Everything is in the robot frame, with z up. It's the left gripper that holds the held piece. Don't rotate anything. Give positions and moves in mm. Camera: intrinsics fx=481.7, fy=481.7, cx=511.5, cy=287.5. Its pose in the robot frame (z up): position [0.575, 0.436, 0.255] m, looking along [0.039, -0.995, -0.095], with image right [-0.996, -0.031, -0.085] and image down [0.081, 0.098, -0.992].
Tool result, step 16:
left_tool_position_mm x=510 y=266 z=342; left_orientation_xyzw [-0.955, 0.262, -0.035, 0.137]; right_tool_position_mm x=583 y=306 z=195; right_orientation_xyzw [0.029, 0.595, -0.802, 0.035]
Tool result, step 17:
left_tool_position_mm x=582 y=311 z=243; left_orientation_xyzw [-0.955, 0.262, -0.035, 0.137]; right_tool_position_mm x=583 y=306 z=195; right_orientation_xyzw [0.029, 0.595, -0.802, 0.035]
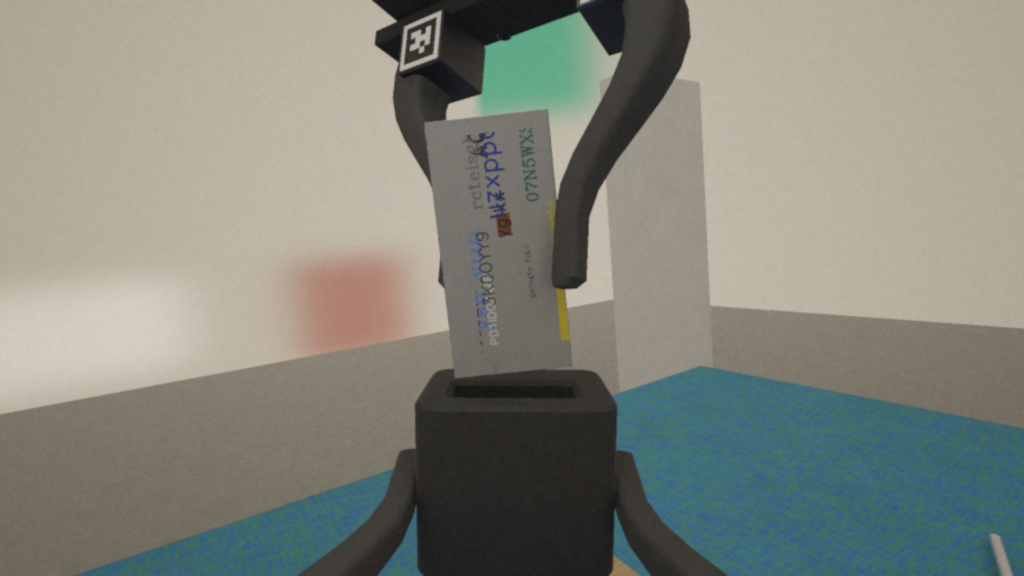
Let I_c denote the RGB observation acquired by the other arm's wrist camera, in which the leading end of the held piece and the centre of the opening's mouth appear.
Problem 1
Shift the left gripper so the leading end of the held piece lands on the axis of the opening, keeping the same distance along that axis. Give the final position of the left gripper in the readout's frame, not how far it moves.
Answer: x=582 y=311 z=243
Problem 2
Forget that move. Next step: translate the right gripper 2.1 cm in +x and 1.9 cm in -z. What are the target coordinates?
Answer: x=604 y=306 z=176
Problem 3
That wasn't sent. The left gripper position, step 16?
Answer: x=510 y=266 z=342
